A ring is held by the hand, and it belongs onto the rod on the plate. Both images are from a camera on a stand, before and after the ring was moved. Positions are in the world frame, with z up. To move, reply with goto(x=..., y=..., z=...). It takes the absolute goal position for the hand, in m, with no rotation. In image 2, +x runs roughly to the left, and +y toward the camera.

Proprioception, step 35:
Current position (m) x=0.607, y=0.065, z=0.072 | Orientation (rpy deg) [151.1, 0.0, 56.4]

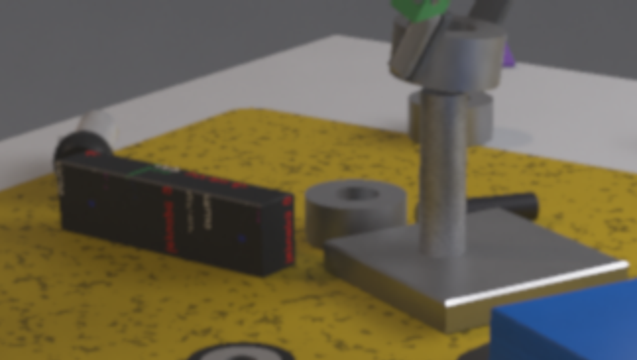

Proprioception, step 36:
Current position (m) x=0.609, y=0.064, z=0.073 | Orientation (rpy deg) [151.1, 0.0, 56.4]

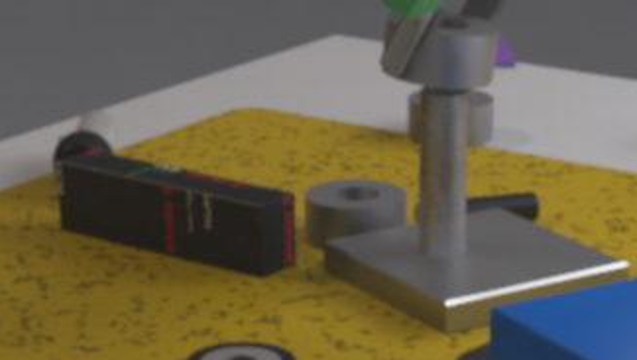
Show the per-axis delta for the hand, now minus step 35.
x=0.002, y=-0.001, z=0.001
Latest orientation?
[151.1, 0.0, 56.4]
